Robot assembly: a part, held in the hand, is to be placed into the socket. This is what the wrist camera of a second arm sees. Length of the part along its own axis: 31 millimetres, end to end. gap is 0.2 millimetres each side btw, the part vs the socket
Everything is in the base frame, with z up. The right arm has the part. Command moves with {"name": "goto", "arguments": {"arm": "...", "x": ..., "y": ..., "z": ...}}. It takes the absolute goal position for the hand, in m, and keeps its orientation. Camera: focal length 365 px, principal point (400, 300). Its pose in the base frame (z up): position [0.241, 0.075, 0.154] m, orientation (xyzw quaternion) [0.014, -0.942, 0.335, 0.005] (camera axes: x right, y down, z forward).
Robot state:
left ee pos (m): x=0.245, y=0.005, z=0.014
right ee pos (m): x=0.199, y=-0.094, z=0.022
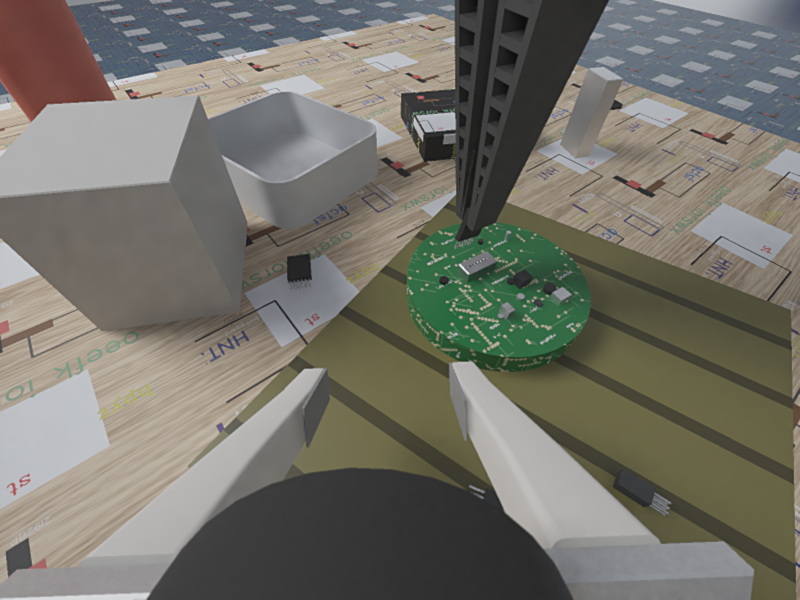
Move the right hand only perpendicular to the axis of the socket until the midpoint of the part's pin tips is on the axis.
{"name": "goto", "arguments": {"arm": "right", "x": 0.188, "y": -0.091, "z": 0.022}}
